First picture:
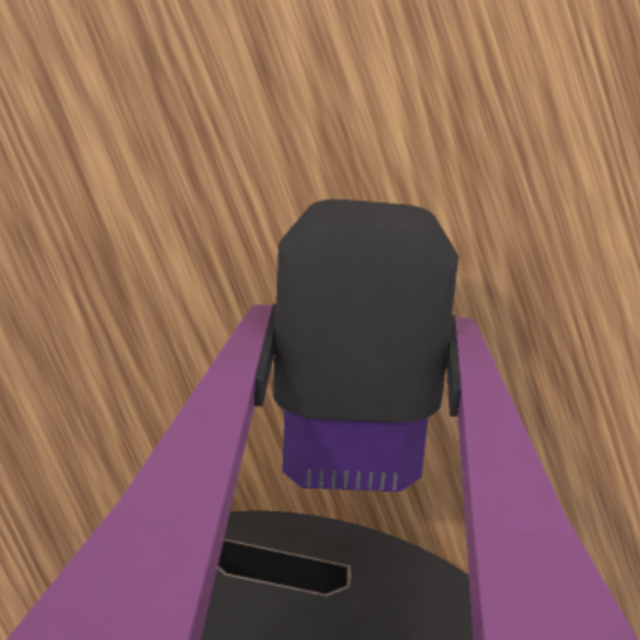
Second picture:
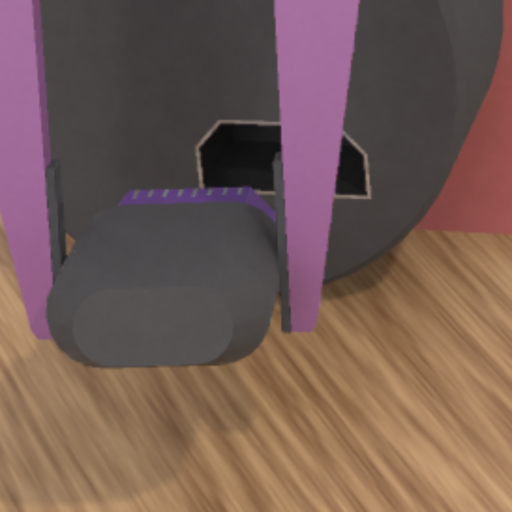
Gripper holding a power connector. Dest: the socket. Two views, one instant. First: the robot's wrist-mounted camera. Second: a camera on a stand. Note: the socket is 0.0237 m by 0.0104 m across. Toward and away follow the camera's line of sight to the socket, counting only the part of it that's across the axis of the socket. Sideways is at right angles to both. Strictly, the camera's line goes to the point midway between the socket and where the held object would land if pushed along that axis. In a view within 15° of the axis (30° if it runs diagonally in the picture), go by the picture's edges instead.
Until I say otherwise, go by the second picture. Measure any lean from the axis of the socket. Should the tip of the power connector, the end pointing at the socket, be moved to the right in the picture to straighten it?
Yes
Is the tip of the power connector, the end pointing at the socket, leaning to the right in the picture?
No
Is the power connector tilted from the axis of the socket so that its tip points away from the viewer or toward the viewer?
away
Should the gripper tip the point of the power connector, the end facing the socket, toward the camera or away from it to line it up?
Toward the camera
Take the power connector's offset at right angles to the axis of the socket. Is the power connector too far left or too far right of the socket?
left
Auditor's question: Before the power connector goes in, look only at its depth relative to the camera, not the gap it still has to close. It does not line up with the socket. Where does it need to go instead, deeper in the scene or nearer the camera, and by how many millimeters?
Nearer the camera, 3.7 mm
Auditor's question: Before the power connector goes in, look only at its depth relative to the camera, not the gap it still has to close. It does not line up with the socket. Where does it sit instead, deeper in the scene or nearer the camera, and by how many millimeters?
Deeper in the scene, 3.7 mm
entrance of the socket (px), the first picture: (279, 568)
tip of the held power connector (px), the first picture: (352, 472)
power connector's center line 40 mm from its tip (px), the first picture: (369, 257)
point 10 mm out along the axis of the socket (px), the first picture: (295, 514)
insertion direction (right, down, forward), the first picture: [-0.31, 0.94, 0.14]
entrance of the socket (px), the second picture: (281, 158)
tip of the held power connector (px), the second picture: (191, 223)
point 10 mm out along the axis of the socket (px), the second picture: (262, 192)
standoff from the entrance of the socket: 19.5 mm
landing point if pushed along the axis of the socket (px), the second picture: (232, 156)
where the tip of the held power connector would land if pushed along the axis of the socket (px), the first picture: (320, 576)
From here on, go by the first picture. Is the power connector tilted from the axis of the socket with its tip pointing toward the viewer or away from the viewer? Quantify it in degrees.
away, 15 degrees
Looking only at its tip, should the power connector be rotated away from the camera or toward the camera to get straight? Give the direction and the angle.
Toward the camera, 15°
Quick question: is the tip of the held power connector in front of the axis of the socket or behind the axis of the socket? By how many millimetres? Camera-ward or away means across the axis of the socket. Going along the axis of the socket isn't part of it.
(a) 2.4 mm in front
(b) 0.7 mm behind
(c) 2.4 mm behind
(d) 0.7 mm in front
b
